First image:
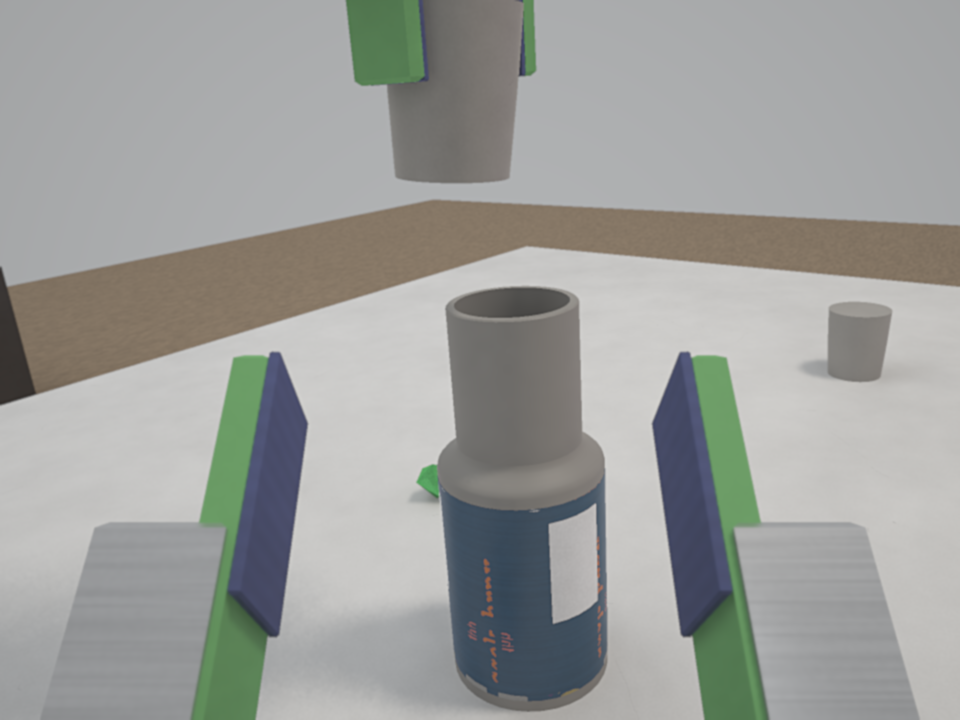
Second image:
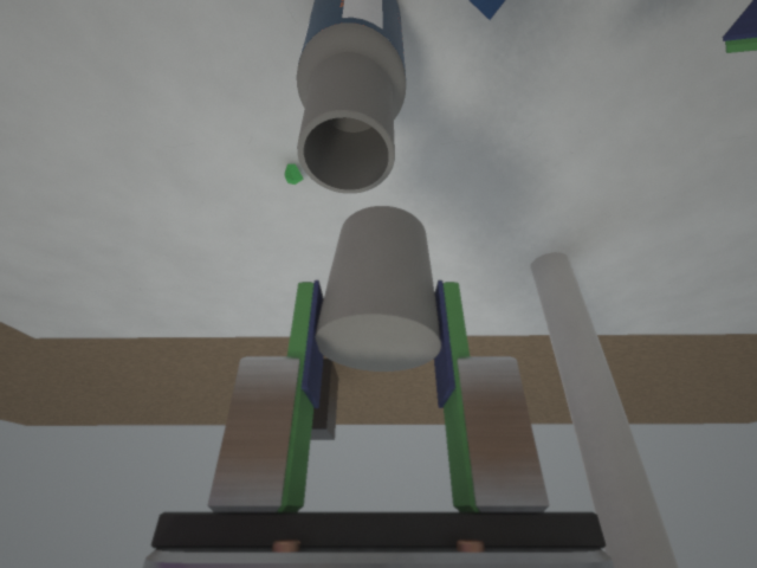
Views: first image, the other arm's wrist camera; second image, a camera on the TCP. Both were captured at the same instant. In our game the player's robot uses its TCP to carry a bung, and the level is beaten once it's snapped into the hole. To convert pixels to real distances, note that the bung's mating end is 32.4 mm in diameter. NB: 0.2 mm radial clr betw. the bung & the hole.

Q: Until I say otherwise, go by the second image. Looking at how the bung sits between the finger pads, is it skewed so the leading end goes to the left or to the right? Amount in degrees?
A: 2.6° right
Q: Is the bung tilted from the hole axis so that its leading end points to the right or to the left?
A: right
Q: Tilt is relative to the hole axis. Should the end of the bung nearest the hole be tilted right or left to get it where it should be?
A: left
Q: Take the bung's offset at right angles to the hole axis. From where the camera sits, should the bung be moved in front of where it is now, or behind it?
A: in front
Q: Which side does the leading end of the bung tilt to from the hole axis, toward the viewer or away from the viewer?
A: away
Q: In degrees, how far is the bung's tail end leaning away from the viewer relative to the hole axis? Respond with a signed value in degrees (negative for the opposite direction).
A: -3.4
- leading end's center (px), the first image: [452, 176]
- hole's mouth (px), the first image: [511, 301]
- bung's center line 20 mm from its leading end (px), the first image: [452, 94]
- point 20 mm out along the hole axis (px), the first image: [507, 230]
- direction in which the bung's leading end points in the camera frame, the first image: [-0.01, 0.94, 0.33]
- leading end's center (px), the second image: [383, 238]
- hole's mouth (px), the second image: [346, 157]
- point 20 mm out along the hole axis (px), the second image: [343, 193]
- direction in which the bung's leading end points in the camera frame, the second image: [0.05, -0.80, 0.59]
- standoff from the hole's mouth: 36.0 mm
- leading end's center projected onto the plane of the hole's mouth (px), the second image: [382, 169]
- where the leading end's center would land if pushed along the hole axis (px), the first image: [462, 310]
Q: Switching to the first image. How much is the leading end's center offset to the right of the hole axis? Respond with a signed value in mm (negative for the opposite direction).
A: -13.7
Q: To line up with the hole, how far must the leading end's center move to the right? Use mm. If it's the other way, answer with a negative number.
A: 13.7
